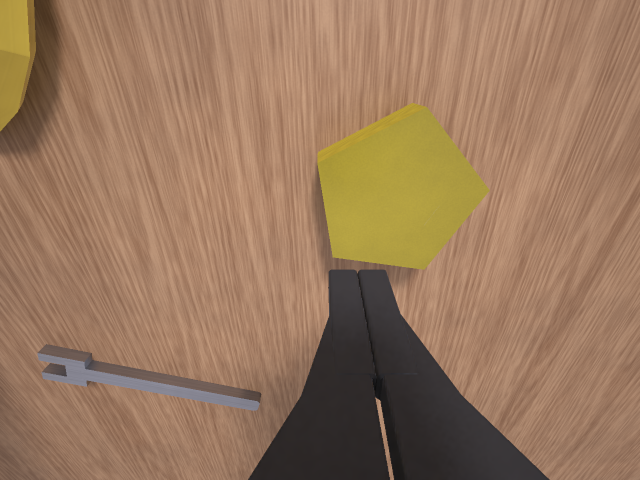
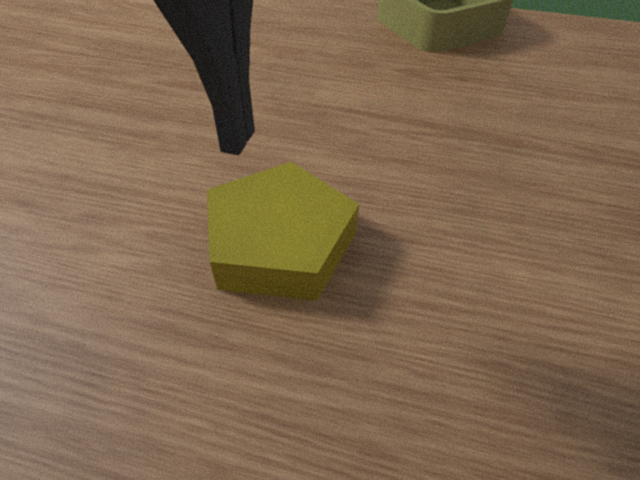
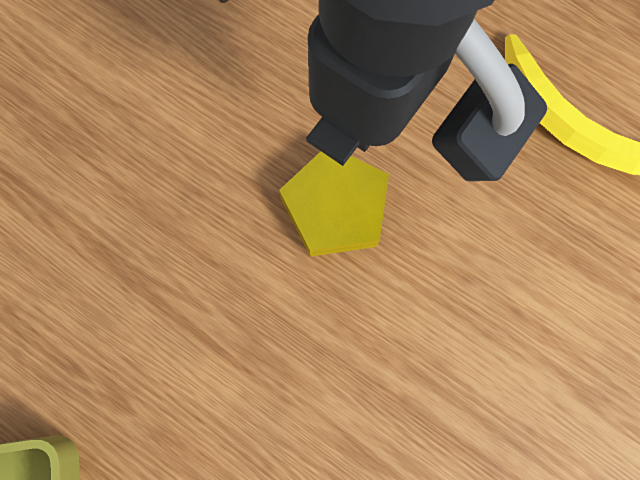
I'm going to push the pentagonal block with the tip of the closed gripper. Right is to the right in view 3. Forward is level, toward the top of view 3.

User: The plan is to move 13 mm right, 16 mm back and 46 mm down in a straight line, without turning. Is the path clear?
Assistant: Yes
